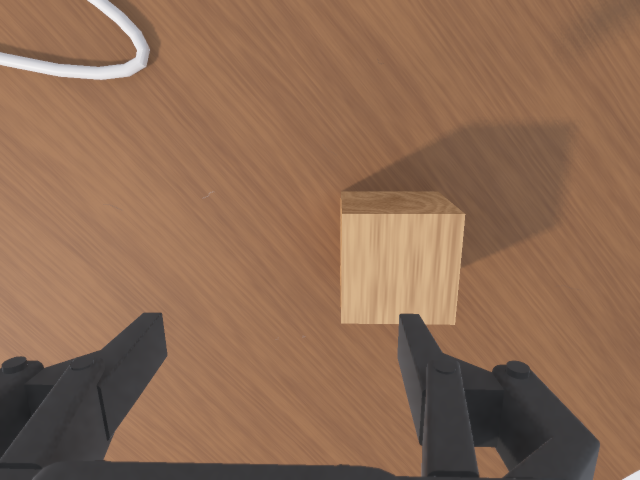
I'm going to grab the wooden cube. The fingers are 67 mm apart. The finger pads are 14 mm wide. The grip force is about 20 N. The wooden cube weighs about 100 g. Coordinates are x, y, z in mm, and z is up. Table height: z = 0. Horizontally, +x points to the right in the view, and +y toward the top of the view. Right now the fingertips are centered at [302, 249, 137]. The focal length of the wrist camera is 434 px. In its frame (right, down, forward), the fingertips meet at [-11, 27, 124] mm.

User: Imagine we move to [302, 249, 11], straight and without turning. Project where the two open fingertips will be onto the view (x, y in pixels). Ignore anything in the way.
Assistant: [248, 223] and [367, 223]

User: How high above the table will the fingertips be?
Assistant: 11 mm

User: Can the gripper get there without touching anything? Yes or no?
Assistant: No

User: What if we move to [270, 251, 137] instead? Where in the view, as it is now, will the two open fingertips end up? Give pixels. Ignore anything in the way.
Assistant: [54, 325] and [285, 326]

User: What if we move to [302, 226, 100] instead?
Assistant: [206, 339] and [381, 340]
